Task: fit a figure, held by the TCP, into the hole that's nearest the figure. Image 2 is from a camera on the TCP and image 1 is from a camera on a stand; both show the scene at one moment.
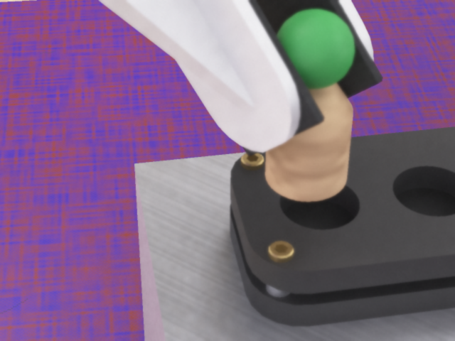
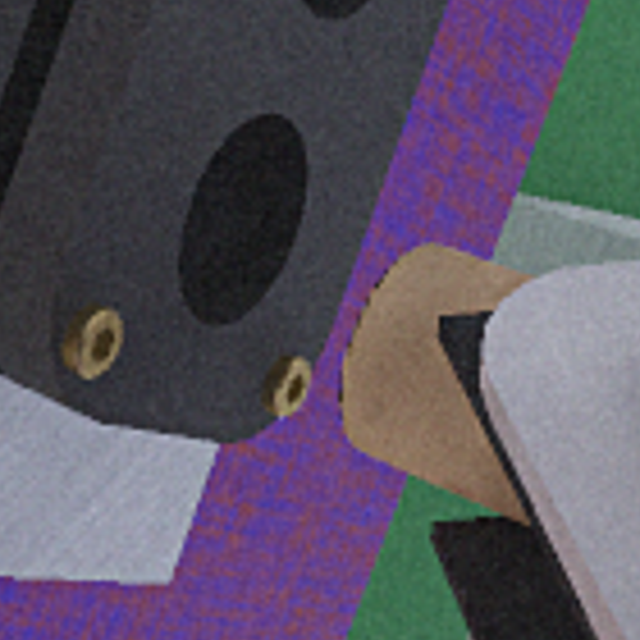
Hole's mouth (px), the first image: [319, 202]
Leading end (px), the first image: [305, 177]
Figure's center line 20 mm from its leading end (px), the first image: [311, 89]
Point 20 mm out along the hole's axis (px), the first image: [326, 122]
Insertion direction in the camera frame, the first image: [-0.01, 0.78, 0.63]
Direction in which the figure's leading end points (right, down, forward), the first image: [-0.01, 0.78, 0.62]
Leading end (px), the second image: [395, 346]
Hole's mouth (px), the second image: [245, 220]
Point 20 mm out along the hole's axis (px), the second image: [507, 314]
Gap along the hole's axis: 11.4 mm
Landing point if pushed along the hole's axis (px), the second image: [256, 292]
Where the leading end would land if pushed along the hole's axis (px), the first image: [302, 222]
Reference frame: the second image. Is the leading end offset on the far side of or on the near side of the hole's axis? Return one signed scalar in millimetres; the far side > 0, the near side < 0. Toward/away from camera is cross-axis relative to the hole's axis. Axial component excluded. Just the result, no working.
5.2
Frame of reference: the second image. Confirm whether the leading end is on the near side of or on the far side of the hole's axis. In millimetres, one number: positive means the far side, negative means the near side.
5.2
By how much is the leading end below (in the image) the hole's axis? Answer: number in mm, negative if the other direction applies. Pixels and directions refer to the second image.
4.6
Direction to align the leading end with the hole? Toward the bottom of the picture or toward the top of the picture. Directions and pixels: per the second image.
Up
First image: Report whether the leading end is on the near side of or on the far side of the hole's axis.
Near side
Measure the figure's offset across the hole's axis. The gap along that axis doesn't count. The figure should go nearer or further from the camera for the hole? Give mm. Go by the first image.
Further, 6.2 mm.
